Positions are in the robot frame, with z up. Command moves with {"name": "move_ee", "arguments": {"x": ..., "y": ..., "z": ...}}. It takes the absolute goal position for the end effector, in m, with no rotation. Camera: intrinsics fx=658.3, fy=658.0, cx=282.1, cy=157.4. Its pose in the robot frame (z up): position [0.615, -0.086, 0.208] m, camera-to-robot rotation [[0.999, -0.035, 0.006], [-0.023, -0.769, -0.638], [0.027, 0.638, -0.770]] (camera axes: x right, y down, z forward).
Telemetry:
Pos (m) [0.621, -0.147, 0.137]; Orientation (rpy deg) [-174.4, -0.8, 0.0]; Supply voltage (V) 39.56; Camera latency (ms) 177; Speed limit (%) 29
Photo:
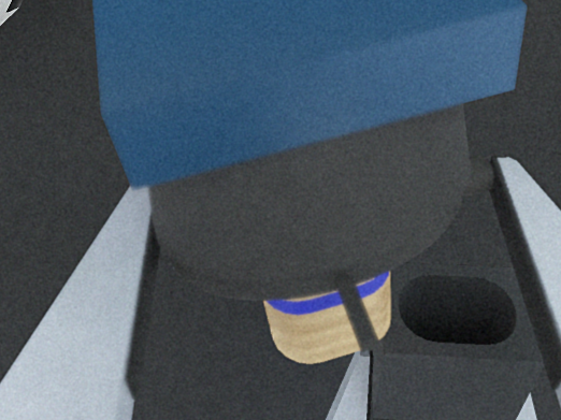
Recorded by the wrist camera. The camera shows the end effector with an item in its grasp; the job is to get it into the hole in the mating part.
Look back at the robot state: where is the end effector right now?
[0.621, -0.147, 0.137]

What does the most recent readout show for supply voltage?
39.56 V
